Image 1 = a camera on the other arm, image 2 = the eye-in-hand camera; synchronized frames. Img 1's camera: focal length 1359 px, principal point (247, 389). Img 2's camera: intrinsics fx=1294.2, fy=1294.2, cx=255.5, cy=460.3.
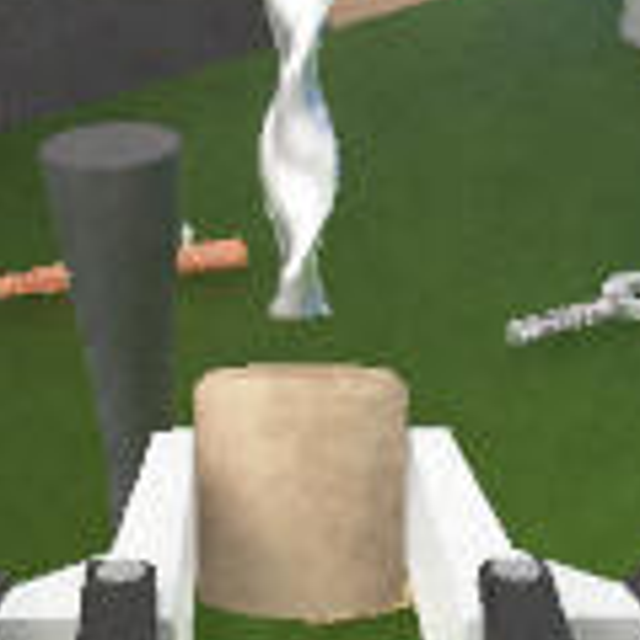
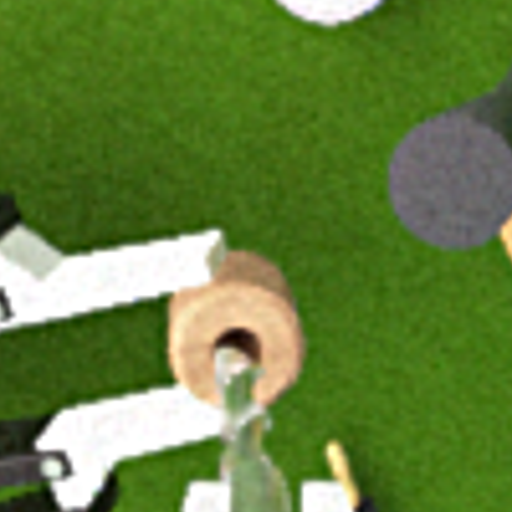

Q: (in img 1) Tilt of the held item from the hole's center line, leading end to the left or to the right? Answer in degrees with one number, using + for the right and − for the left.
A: 0
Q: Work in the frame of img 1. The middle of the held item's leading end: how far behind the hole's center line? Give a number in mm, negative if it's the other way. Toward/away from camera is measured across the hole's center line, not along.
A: 0.0
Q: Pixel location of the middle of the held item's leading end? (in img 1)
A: (299, 315)
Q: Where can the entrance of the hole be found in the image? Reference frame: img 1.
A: (299, 371)
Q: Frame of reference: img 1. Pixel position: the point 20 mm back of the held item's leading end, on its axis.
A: (298, 155)
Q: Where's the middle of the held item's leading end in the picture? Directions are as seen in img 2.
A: (238, 363)
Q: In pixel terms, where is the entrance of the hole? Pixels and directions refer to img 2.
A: (237, 351)
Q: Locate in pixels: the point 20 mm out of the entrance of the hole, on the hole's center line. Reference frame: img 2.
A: (241, 386)
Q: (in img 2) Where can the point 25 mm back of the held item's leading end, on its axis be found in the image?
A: (244, 410)
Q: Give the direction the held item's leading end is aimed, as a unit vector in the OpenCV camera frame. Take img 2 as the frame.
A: [-0.05, -0.39, 0.92]
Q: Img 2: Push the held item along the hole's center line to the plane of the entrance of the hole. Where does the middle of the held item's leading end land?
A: (237, 351)
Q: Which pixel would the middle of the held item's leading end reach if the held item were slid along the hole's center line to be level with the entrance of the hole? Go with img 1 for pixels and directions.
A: (299, 371)
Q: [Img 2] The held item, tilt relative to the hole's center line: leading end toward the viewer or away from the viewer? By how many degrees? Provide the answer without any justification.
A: 0 deg
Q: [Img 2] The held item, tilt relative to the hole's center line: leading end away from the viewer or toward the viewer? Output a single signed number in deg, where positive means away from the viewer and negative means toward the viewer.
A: 0
